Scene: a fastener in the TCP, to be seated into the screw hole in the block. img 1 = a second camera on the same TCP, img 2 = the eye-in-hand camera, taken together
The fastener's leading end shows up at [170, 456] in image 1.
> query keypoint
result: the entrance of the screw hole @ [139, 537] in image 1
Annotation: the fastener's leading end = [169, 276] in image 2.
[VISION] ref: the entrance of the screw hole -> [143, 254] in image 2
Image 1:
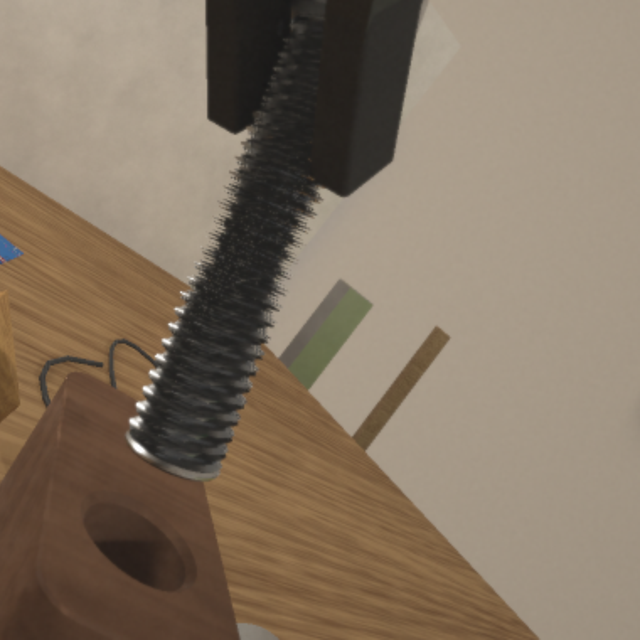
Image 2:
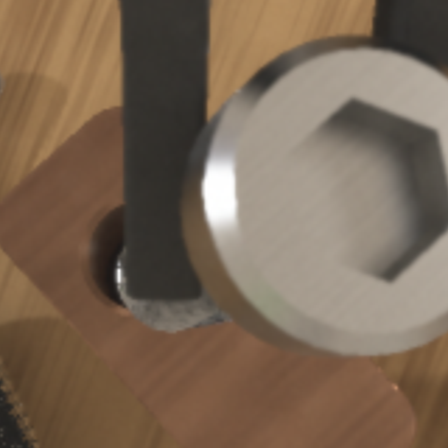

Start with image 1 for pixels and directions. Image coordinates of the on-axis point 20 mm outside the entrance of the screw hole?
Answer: [198, 440]
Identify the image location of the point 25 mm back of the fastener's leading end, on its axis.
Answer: [219, 330]
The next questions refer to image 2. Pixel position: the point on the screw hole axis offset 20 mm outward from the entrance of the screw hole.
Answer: [140, 245]
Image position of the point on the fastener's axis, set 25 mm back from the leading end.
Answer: [198, 264]
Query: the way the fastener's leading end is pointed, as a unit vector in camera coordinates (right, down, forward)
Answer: [-0.18, 0.10, 0.98]
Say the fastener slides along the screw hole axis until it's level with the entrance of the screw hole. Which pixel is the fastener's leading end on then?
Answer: [170, 280]
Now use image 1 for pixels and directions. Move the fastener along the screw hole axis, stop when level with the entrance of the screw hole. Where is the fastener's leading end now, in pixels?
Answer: [136, 513]
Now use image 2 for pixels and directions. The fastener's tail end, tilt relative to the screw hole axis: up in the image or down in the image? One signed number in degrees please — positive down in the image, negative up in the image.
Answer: -1
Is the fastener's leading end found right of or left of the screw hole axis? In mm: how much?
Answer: 5.1 mm right
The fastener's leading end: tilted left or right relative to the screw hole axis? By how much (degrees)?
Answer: 11° left
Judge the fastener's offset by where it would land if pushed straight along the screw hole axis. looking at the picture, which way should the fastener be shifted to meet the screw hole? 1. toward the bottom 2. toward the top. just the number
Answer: 2
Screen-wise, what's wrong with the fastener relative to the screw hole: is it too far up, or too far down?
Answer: It's too far down on the screen.
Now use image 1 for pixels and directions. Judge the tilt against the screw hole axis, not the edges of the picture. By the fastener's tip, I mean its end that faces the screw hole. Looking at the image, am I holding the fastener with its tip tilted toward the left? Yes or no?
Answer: No
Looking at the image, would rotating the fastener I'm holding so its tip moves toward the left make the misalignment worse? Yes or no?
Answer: No
